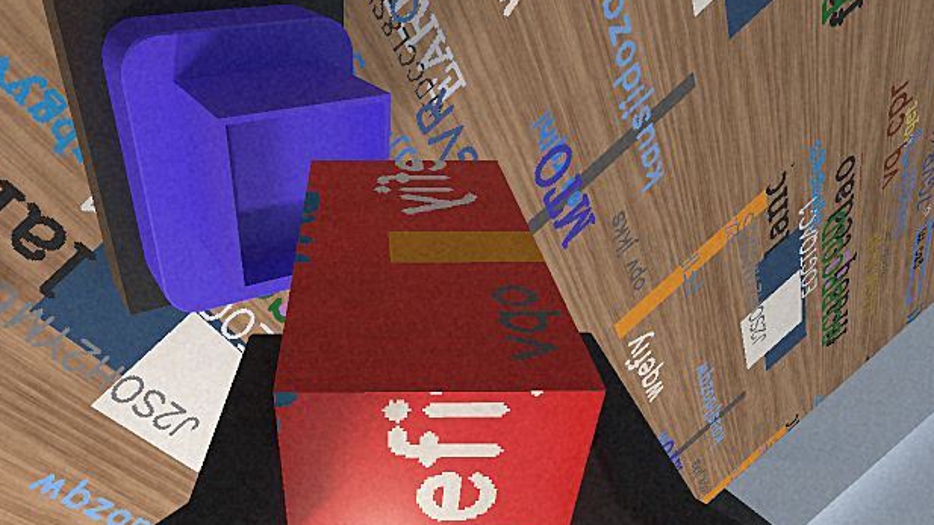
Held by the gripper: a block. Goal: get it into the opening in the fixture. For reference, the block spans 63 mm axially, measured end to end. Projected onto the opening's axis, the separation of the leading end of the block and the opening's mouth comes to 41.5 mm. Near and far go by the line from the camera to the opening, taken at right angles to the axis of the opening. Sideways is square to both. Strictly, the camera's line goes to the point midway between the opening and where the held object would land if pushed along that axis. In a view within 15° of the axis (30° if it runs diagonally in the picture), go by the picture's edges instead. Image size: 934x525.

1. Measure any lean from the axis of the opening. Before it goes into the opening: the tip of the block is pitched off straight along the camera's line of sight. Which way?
Away from the lens
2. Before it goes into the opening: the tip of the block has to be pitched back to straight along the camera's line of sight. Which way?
Toward the lens
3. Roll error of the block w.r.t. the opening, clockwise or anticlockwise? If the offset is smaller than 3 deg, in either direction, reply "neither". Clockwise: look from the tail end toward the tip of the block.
neither
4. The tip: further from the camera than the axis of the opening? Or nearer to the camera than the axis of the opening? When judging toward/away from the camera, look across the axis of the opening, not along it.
Nearer
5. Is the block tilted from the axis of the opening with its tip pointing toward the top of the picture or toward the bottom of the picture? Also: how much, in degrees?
Up, 18 deg
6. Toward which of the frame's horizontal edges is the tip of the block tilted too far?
Toward the top edge
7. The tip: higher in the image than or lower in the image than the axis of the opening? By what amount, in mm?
Higher, 3 mm
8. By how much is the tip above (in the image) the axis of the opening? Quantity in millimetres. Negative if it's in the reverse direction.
+3
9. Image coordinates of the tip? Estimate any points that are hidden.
[401, 245]
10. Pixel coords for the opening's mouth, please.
[313, 196]
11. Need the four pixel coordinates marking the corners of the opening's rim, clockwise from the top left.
[225, 125], [385, 101], [382, 252], [244, 286]
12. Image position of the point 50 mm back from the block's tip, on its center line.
[421, 428]
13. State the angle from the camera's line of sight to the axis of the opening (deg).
32 deg
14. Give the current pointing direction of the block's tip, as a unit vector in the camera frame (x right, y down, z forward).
[-0.01, -0.61, 0.80]
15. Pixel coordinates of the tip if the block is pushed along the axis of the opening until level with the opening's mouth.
[305, 170]
